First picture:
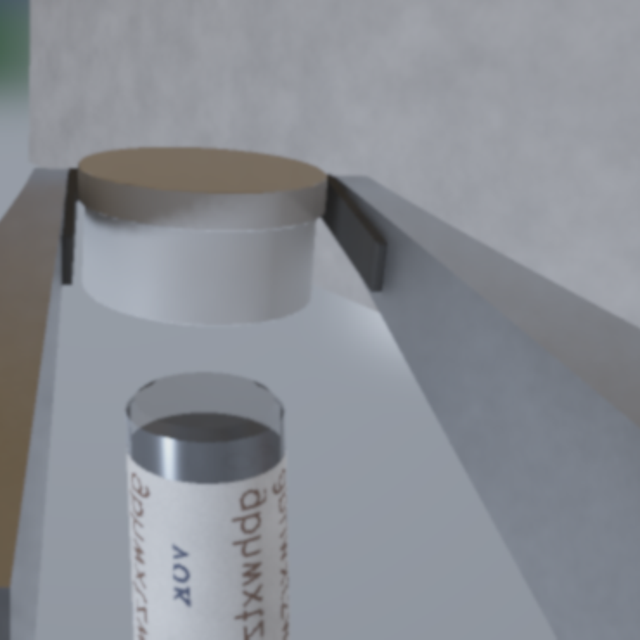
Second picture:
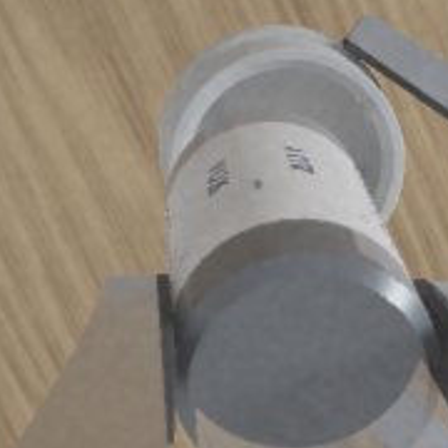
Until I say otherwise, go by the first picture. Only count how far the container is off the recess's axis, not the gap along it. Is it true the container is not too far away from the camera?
No
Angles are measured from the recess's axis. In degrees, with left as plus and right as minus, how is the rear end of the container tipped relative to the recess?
-4°
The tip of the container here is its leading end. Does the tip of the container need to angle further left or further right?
Further right
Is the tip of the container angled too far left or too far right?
Too far left
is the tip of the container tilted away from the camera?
yes
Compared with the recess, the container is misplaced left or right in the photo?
Right
